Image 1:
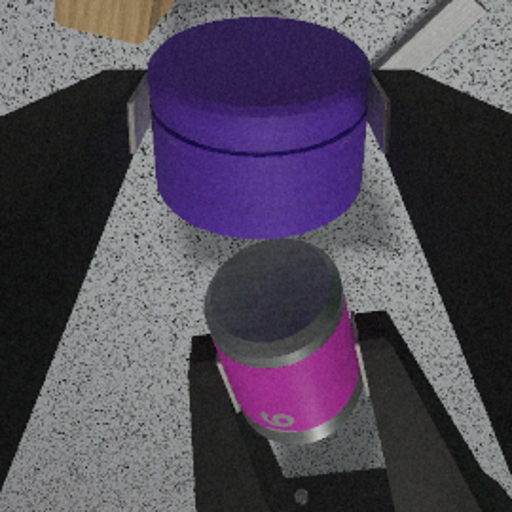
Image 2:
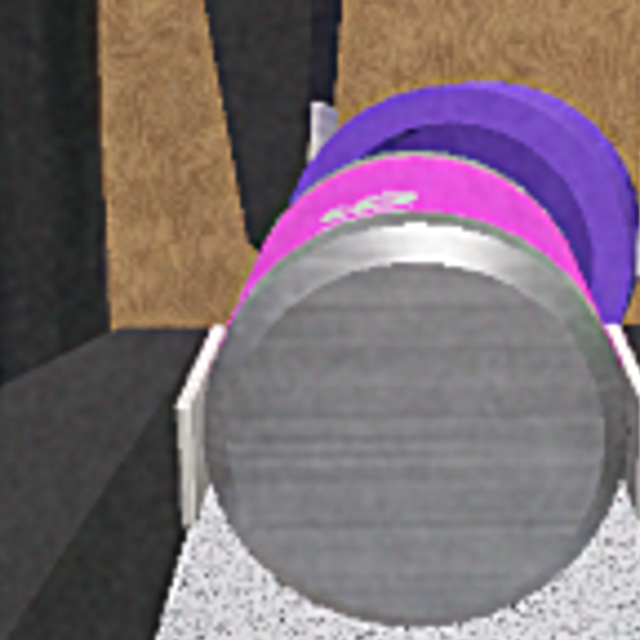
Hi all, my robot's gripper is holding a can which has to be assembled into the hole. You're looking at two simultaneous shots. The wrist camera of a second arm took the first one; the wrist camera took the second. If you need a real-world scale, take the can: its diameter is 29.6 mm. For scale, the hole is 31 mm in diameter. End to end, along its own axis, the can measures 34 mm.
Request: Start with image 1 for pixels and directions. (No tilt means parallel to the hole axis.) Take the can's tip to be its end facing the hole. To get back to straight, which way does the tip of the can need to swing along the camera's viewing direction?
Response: Away from the camera
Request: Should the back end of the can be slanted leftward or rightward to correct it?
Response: It should be slanted leftward.
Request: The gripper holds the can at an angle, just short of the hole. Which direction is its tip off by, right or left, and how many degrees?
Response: Left, 12 degrees
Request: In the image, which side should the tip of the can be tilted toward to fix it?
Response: Right
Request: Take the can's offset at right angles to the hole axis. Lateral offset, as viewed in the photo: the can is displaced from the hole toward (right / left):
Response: Right
